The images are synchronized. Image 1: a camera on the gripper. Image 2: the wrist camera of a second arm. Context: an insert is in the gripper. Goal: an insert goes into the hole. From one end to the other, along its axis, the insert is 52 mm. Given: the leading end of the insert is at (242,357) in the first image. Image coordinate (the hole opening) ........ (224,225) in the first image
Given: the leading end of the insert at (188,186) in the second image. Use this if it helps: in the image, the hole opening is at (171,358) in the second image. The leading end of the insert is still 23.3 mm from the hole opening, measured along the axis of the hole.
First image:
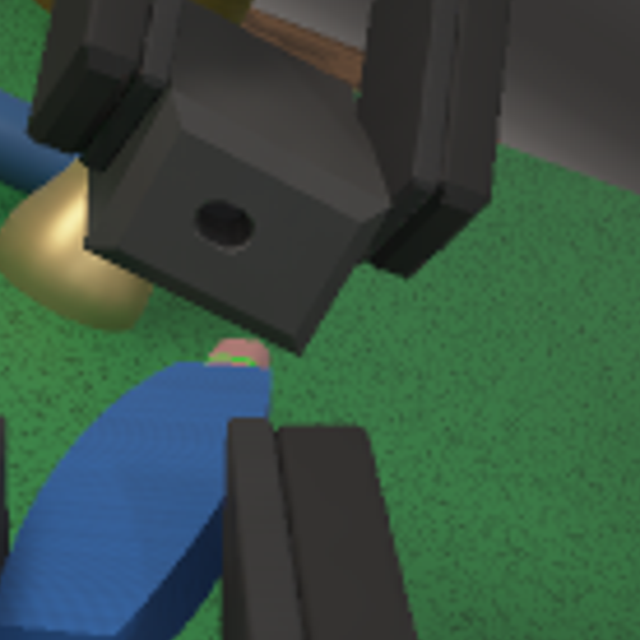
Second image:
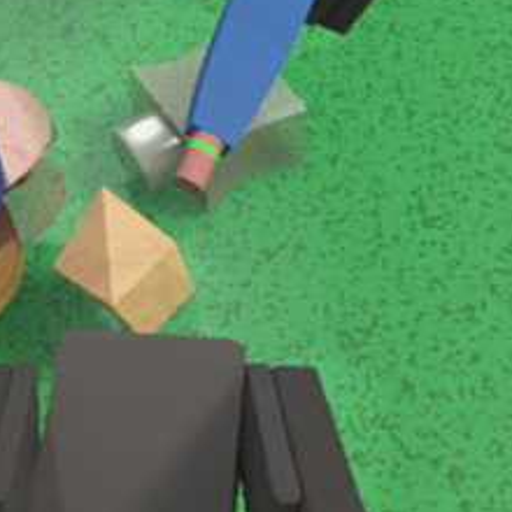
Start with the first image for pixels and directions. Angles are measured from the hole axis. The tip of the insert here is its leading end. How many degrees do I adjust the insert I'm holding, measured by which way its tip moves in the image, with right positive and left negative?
-11°
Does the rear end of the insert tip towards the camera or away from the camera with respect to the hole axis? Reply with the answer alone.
towards
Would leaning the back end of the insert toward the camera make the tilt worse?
Yes
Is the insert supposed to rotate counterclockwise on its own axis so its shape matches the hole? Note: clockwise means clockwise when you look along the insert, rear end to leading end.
no
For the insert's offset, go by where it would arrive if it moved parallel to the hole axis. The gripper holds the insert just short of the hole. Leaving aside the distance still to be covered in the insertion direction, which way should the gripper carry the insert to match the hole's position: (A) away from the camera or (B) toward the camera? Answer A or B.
B
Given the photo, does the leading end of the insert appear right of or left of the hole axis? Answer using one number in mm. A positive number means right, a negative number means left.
0
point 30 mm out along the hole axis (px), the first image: (242,379)
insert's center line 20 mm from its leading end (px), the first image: (185,446)
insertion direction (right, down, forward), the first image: [-0.01, -0.45, 0.89]
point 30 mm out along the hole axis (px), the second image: (201,135)
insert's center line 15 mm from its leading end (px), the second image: (230,89)
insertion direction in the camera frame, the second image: [-0.13, 0.89, -0.43]
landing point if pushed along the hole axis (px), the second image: (164,362)
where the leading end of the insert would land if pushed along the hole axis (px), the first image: (227,241)
